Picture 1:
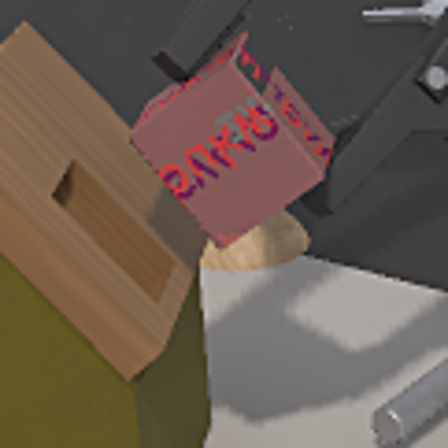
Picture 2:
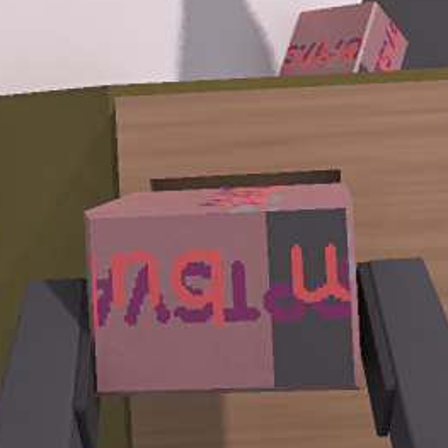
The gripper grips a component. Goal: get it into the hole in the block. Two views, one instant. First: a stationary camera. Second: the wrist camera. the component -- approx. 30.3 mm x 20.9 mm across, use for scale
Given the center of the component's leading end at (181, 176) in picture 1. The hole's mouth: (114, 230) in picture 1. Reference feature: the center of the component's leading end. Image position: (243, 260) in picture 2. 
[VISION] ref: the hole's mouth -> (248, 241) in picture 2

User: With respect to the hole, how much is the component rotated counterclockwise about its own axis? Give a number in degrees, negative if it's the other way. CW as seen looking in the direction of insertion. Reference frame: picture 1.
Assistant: 0

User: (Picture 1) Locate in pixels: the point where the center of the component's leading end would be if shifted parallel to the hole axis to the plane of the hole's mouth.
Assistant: (118, 233)

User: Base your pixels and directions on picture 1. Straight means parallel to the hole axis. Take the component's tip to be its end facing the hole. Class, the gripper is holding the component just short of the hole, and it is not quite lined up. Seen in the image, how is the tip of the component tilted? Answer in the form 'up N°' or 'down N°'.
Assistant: up 6°

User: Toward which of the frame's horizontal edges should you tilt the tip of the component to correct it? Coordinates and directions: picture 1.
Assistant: Toward the bottom edge

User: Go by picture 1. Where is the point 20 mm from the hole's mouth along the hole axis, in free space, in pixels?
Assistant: (180, 171)

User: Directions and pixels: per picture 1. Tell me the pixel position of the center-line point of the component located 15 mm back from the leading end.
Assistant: (236, 137)

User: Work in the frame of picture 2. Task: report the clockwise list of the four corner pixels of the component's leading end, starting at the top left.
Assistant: (141, 197), (340, 188), (347, 325), (147, 331)

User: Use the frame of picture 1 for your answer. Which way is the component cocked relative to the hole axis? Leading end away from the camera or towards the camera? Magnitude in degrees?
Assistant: 1 degree towards

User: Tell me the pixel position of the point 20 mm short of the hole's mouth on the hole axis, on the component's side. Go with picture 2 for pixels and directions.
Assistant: (250, 260)

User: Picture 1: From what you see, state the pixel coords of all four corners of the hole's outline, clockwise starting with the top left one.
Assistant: (73, 158), (176, 262), (157, 304), (50, 196)

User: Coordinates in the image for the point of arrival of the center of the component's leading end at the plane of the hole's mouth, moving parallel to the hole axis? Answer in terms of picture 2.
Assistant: (242, 241)

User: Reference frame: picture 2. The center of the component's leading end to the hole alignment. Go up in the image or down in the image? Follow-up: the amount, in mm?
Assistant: 0.1 mm up
